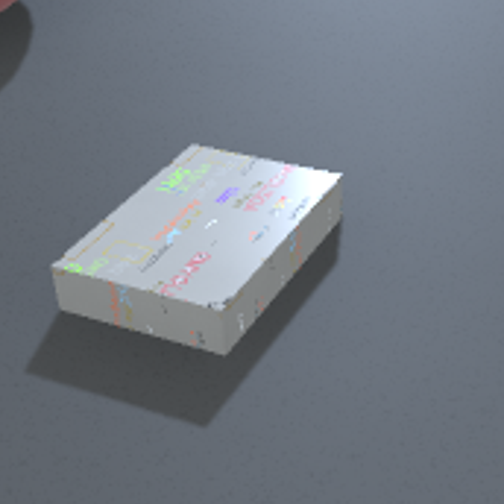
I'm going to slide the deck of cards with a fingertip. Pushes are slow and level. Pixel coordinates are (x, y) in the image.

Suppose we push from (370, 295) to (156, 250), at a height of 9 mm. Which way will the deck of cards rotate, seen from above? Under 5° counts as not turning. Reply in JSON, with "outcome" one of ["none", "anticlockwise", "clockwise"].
{"outcome": "clockwise"}
